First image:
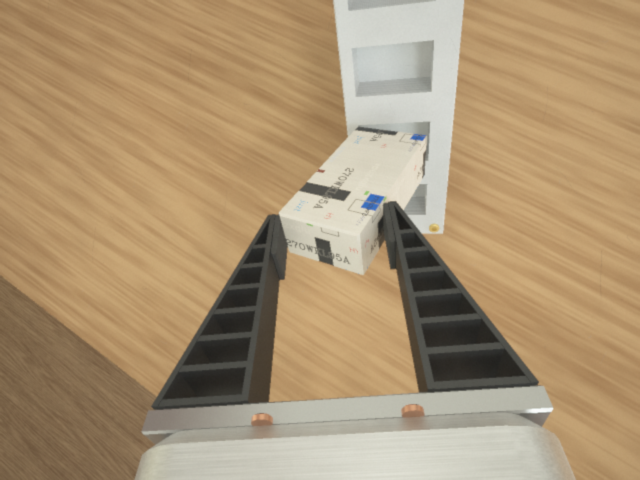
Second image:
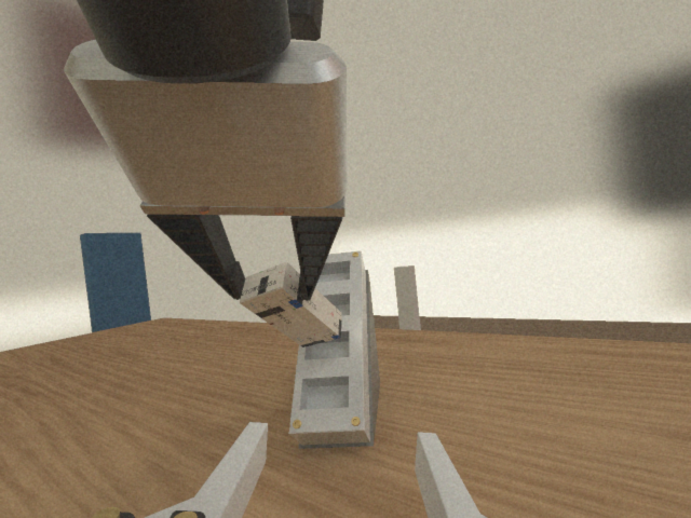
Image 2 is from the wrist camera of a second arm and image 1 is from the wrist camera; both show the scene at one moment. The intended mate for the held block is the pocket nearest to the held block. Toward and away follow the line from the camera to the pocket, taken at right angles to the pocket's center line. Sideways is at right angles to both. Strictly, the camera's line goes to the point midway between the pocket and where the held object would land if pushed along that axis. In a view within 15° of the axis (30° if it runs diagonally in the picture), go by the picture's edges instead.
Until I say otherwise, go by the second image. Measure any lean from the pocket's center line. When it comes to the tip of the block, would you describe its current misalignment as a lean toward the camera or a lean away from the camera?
Toward
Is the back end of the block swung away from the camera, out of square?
Yes
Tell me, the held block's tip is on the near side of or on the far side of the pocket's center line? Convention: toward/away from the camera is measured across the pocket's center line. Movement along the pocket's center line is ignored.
Far side
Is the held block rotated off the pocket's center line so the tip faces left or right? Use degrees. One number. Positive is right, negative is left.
18
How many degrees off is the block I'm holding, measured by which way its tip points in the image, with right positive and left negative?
18°
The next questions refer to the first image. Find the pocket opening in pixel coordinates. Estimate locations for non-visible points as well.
[393, 143]
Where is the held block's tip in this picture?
[391, 149]
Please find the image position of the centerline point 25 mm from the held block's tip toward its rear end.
[370, 178]
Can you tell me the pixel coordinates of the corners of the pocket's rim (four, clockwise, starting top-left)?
[358, 125], [430, 121], [428, 160], [361, 163]
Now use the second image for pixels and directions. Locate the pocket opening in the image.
[327, 345]
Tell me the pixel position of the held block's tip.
[323, 330]
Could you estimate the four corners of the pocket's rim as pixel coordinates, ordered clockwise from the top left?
[306, 334], [349, 330], [349, 357], [304, 360]
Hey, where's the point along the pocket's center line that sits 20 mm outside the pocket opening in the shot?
[321, 333]
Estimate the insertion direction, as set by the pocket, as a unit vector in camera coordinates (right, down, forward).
[0.15, 0.63, 0.76]
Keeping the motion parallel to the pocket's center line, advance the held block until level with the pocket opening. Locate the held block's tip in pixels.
[327, 339]
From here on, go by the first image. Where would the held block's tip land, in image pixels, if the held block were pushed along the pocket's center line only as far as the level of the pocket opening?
[393, 134]
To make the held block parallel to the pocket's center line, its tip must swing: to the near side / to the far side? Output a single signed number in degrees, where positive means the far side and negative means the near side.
1
